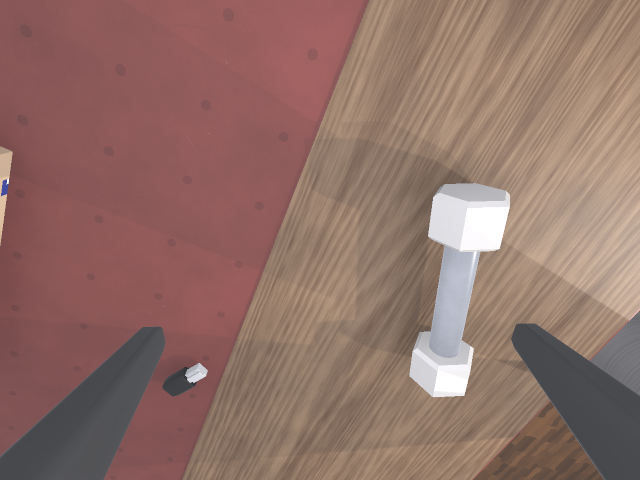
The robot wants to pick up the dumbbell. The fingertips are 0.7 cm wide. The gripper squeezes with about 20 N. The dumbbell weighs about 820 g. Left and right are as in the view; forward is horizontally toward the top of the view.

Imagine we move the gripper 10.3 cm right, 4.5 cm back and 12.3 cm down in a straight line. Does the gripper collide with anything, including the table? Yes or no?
No
